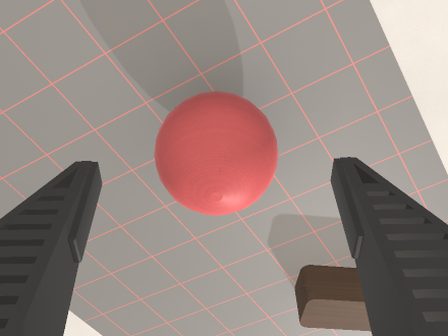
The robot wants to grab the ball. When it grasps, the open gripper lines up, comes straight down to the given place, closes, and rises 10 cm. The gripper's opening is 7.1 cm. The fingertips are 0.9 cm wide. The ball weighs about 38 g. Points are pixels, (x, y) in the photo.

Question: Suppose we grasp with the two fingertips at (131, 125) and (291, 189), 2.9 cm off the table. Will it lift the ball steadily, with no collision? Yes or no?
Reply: Yes
